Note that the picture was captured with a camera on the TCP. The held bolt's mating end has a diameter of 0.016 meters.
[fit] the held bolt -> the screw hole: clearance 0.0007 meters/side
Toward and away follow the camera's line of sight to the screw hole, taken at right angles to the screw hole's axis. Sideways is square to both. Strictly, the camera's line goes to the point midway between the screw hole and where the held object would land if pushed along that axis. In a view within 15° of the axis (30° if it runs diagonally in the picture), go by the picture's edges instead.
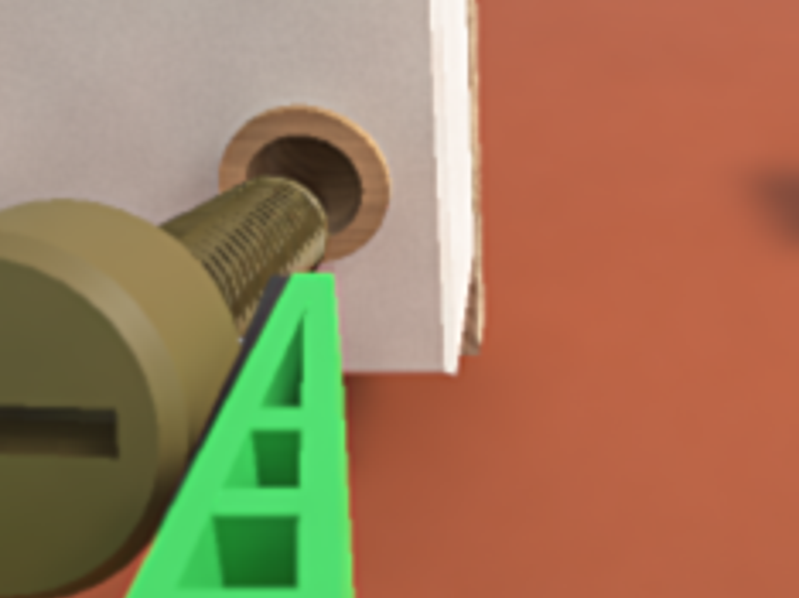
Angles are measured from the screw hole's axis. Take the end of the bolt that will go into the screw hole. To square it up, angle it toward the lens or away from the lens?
Toward the lens
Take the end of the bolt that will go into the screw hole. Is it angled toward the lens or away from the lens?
Away from the lens
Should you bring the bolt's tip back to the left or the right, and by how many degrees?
The left, 10.3°
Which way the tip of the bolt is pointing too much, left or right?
It points too much to the right.
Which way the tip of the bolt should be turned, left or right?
It should be turned to the left.
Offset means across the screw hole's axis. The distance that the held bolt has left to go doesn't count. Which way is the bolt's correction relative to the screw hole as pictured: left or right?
Right
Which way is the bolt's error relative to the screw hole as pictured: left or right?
Left
